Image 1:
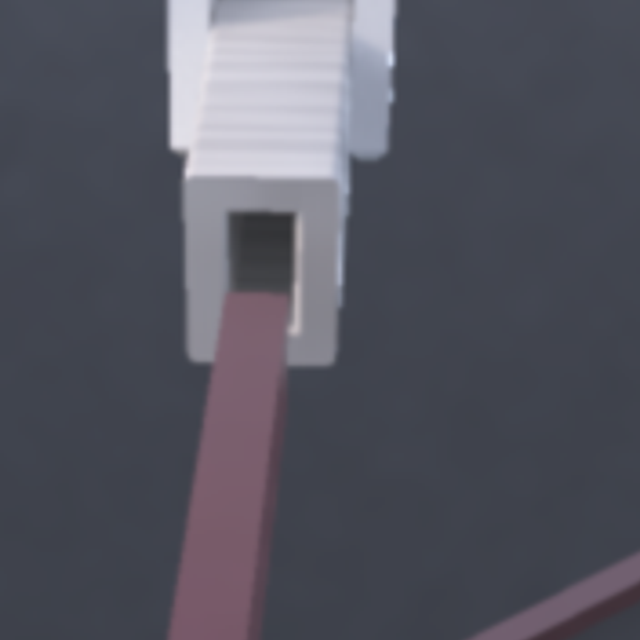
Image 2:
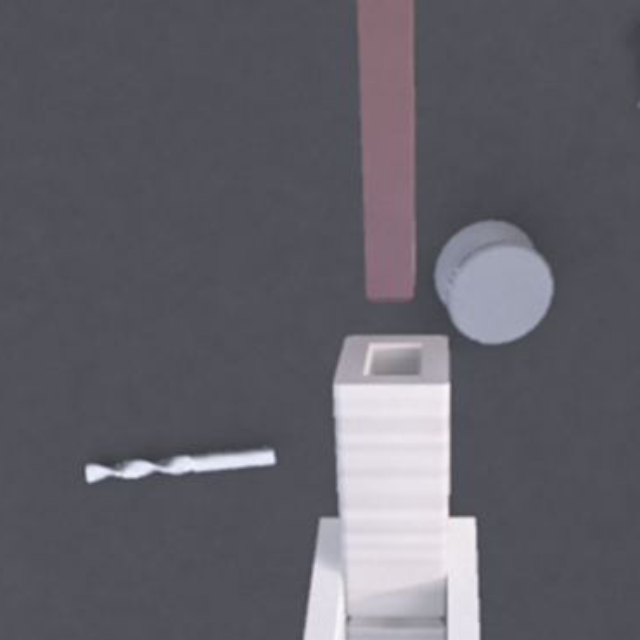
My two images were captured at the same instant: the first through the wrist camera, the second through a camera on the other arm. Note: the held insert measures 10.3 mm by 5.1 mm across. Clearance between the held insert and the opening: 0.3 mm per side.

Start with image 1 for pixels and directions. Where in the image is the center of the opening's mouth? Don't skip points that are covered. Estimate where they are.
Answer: (261, 273)

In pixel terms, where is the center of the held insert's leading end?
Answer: (257, 345)

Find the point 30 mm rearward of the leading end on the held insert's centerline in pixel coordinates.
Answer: (226, 570)

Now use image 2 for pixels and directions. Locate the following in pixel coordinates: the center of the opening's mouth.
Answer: (394, 358)

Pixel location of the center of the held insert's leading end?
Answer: (391, 289)

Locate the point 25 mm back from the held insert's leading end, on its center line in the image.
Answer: (387, 52)

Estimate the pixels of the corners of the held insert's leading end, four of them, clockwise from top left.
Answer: (377, 277), (408, 277), (406, 301), (373, 301)

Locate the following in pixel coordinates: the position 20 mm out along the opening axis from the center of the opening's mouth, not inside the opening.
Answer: (390, 181)

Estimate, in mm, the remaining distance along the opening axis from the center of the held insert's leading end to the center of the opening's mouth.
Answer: 8 mm

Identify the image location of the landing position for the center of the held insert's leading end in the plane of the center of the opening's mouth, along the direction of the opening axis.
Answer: (393, 354)

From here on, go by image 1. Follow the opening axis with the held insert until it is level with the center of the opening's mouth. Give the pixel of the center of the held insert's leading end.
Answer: (263, 290)

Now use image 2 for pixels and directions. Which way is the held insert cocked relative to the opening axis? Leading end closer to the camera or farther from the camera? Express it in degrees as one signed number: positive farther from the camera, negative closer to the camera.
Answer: 3

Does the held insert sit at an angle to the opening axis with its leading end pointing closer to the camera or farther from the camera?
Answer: Farther

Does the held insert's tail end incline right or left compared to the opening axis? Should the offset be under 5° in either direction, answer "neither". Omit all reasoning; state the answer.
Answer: neither

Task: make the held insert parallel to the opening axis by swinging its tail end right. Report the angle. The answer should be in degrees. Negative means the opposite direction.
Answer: 0

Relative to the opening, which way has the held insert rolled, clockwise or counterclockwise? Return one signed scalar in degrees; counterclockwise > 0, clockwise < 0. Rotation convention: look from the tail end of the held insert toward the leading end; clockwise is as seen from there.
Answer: 0

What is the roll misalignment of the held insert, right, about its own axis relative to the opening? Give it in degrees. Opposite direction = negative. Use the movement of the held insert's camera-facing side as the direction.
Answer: 0

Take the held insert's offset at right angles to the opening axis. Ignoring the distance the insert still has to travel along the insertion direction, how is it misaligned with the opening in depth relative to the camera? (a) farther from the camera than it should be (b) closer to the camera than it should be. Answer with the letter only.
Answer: a

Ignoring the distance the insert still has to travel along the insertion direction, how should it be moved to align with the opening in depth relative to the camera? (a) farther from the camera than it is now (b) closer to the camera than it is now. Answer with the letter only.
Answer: b
